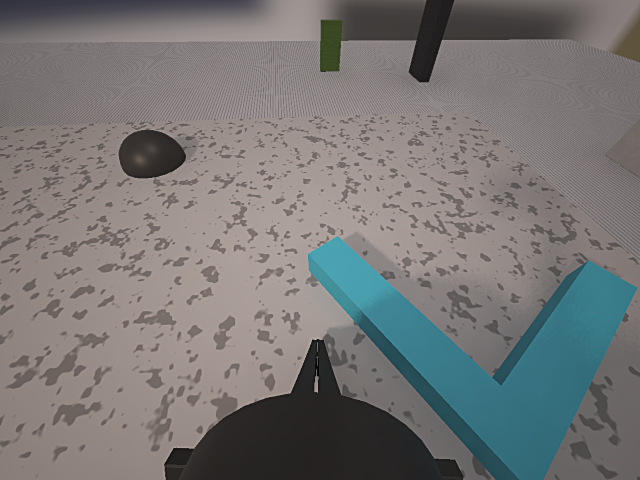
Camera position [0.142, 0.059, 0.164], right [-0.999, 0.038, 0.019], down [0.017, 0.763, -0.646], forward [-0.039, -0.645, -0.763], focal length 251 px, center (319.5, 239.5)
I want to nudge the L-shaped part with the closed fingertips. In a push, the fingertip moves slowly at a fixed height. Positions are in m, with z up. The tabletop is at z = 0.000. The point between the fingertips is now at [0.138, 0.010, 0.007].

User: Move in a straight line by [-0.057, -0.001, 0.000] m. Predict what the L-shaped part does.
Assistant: It slides along with almost no turn.
